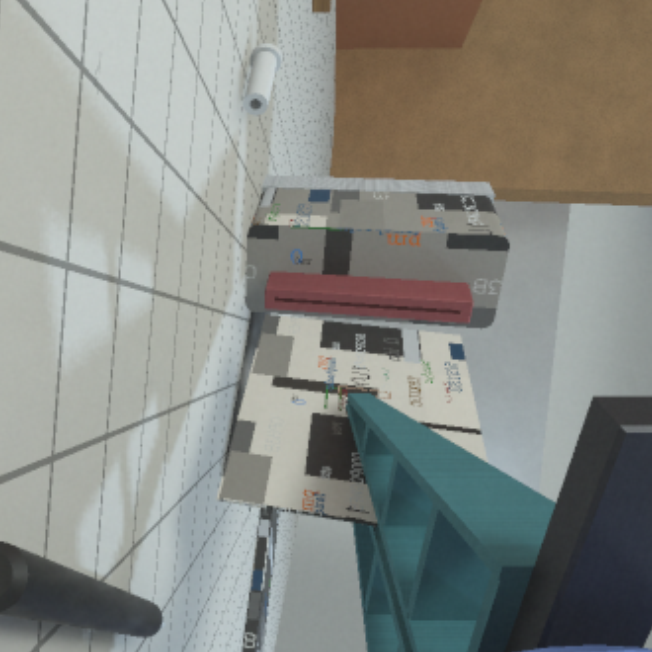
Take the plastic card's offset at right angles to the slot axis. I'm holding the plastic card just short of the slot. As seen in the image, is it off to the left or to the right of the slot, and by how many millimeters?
To the left, 1 mm
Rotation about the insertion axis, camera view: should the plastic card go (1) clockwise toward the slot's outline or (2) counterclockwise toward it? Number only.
2
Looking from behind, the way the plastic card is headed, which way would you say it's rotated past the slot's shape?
Clockwise.
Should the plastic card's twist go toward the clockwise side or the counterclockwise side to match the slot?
counterclockwise
